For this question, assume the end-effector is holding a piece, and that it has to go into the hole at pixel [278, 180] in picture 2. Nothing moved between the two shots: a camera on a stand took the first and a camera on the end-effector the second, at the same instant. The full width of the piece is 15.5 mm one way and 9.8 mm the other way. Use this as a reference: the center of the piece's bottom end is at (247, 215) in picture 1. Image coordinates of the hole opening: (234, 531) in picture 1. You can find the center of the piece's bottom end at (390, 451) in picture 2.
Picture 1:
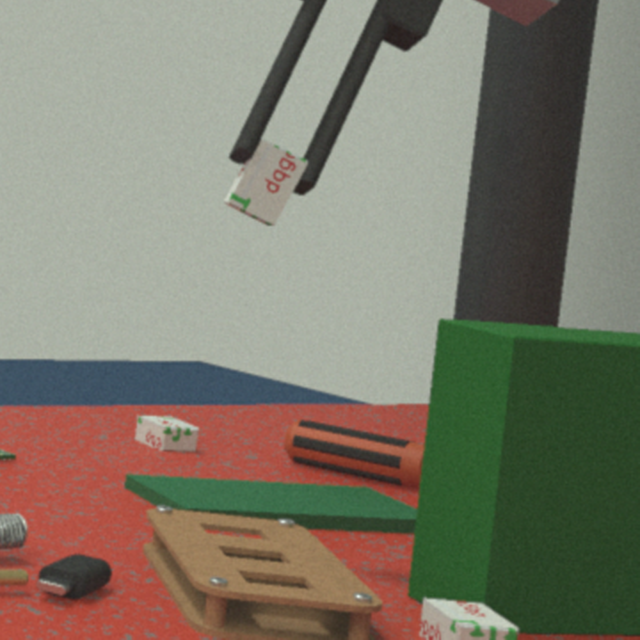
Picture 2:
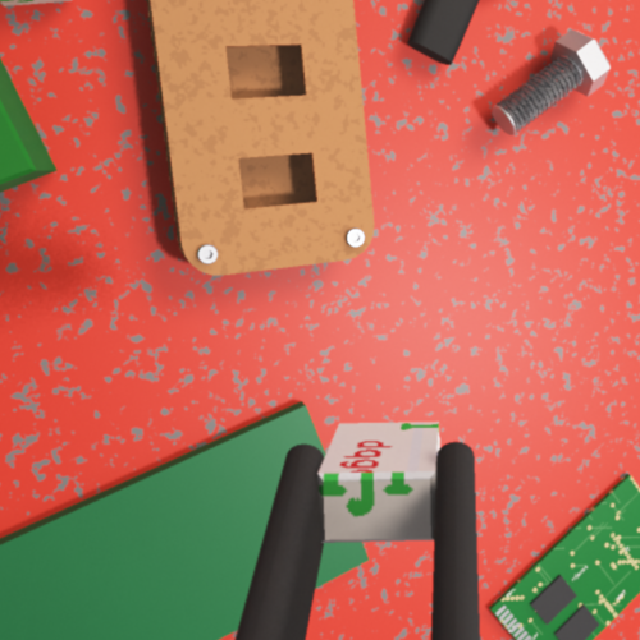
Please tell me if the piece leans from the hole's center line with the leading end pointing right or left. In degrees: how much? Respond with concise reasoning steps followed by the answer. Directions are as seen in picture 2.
Leading end at (390, 451)
20 mm back along its center line: (379, 500)
If it were straight, that would be at (433, 492)
The difference has a component of 51.9 px left
At about 7.04 px/mm, that's 51.9 / 7.04 = 7.4 mm
Its back end leans asin(7.4 / 20) = 22° that way, so its leading end points right
=> Right, 22 degrees
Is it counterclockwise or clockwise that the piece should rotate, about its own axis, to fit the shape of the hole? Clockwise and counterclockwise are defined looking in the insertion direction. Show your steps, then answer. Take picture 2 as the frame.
Across its leading end, its midline runs from (345, 451) to (435, 450)
Matched to the hole, that would run from (345, 454) to (435, 447)
So it's rolled about 4° clockwise
=> Counterclockwise
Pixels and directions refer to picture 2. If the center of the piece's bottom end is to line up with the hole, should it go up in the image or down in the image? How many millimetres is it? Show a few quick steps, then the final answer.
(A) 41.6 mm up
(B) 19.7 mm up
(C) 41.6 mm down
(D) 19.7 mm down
Leading end at (390, 451), hole at (278, 180)
Gap along the axis ≈ 89.5 mm
Pushed straight in, it lands at (283, 348)
Its miss has a component of 167.9 px down in the image
Scale that way ≈ 4.04 px/mm
Offset = 167.9 / 4.04 = 41.6 mm
=> A
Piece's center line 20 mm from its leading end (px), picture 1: (278, 157)
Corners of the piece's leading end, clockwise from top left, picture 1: (225, 204), (229, 204), (271, 226), (266, 225)
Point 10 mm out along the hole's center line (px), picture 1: (237, 497)
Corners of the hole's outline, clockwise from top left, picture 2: (238, 158), (312, 152), (317, 202), (244, 209)
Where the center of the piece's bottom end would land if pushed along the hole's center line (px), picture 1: (216, 500)
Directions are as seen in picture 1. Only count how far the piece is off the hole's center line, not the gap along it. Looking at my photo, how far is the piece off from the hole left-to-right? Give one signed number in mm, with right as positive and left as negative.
-5.9 mm
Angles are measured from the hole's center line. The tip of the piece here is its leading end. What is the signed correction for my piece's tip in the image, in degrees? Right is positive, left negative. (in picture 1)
21°
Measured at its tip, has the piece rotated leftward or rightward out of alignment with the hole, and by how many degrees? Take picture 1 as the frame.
Leftward, 21°
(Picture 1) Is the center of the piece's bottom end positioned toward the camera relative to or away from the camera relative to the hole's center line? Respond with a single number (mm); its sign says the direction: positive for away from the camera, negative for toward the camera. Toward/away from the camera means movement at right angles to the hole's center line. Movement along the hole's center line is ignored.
41.2
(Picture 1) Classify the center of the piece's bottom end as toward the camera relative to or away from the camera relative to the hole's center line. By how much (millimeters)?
Away, 41.2 mm
